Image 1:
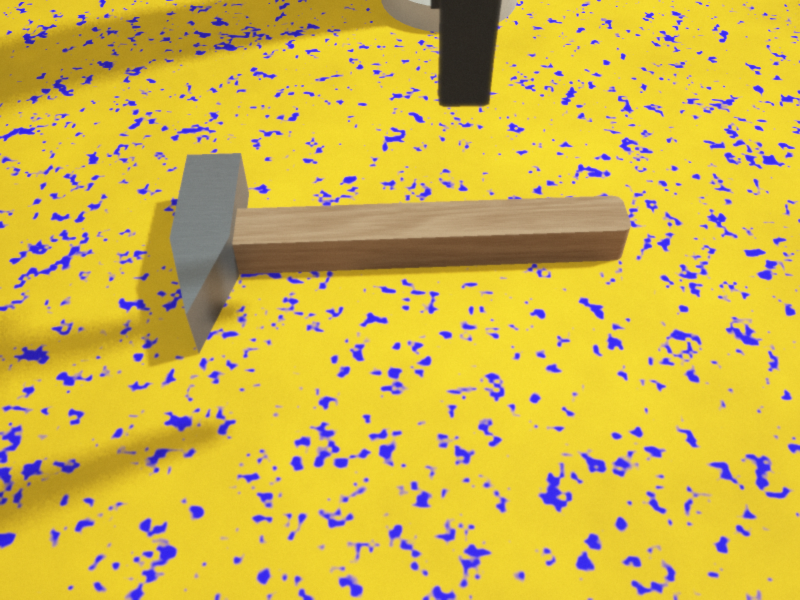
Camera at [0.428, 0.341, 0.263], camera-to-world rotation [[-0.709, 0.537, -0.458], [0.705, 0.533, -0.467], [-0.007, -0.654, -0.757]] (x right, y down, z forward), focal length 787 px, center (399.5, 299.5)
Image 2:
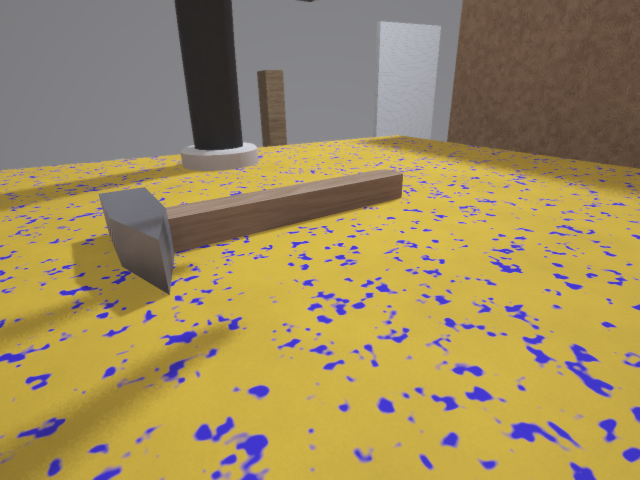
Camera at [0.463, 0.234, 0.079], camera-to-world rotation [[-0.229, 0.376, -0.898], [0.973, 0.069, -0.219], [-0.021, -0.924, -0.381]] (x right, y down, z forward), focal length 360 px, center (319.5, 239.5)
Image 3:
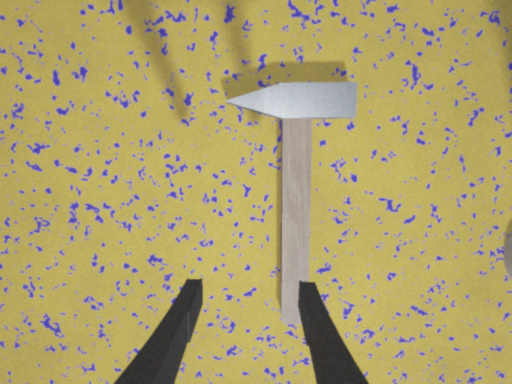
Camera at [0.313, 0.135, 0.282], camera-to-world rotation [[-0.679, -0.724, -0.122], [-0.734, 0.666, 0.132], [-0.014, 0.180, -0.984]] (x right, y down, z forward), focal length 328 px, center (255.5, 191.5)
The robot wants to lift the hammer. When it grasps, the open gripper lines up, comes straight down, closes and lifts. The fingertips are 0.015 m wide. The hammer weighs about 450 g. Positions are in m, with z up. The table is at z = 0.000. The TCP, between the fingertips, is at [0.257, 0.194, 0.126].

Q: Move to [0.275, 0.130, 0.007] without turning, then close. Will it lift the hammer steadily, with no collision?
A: Yes.

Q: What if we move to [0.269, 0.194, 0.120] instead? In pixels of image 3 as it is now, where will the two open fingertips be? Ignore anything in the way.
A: [188, 269] and [281, 271]

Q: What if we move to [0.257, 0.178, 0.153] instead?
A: [217, 297] and [332, 300]
